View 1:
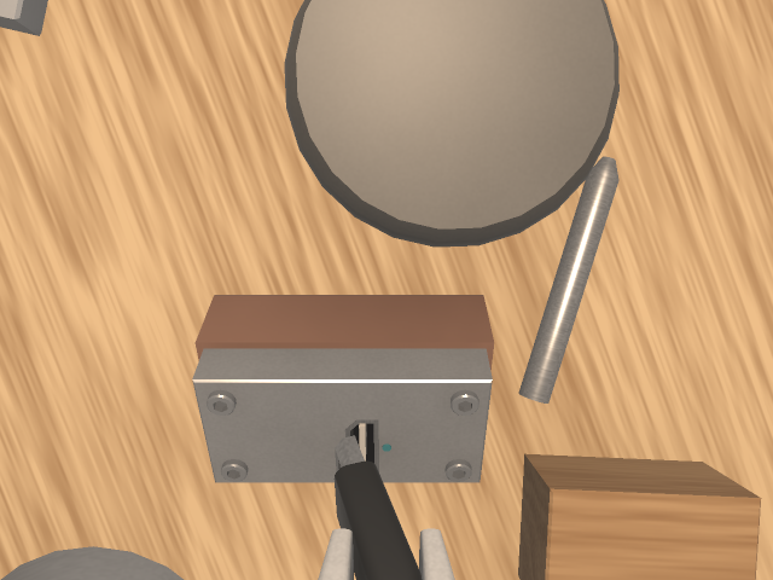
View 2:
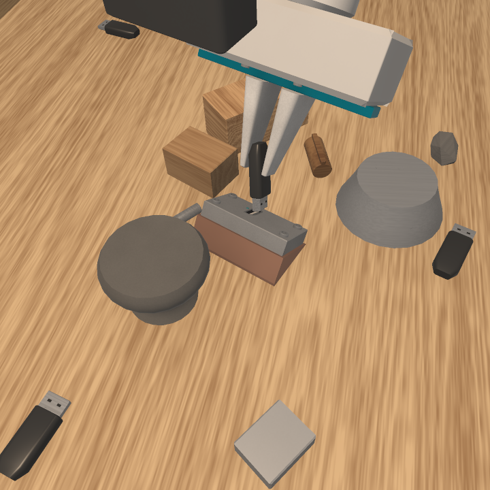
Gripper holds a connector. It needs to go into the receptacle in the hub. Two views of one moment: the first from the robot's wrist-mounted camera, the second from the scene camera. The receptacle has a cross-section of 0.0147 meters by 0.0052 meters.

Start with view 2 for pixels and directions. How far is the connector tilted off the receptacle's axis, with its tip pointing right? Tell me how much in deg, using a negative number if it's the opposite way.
18
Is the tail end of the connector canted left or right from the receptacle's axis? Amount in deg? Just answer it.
left, 18°
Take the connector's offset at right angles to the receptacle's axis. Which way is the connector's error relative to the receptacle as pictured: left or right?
Right
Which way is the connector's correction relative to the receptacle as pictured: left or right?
Left
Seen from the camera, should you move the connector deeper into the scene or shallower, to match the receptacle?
Deeper
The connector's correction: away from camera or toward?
Away from the camera.
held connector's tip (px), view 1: (345, 461)
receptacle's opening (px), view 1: (362, 447)
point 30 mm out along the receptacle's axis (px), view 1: (357, 570)
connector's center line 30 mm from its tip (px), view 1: (385, 573)
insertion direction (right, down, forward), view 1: [0.00, -0.55, 0.83]
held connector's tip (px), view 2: (260, 208)
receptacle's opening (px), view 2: (254, 211)
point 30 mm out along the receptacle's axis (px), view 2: (267, 168)
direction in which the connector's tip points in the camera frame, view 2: [0.04, 0.93, 0.38]
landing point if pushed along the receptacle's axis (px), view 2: (259, 213)
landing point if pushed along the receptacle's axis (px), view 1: (346, 449)
